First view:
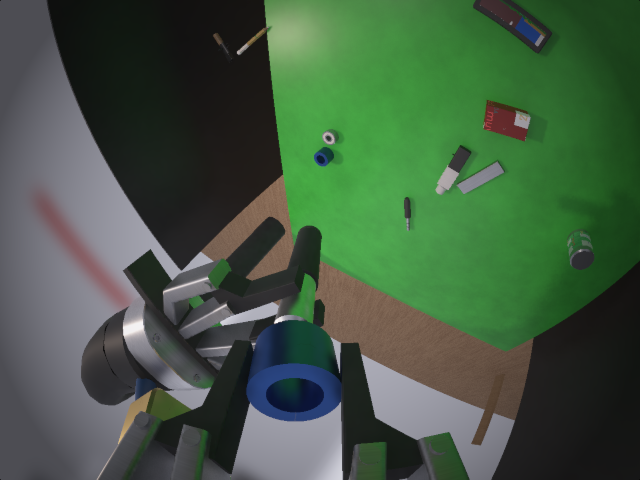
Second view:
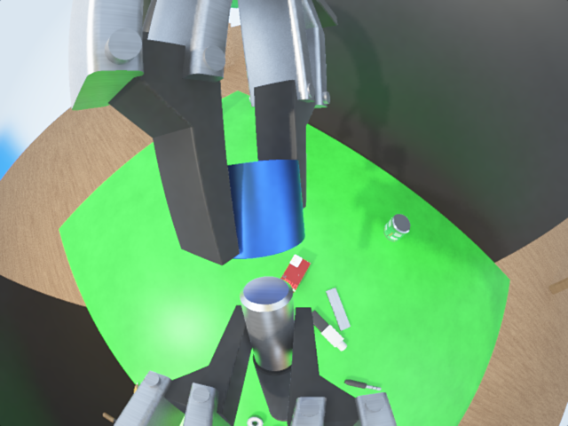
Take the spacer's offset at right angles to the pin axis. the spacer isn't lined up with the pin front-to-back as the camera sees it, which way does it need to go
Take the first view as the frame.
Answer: back, away from the camera
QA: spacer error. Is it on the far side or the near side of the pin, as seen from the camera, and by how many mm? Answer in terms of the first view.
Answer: Near side, 4.1 mm
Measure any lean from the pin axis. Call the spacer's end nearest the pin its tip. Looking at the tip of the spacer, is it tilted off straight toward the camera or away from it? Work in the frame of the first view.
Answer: Away
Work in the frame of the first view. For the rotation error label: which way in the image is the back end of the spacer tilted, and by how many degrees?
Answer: Right, 6°
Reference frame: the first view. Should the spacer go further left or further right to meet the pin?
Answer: left
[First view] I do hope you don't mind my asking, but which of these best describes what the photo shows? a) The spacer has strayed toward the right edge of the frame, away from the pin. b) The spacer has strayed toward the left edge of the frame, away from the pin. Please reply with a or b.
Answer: a
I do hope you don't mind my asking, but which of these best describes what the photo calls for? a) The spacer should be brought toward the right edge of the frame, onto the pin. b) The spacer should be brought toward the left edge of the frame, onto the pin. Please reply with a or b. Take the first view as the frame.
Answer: b
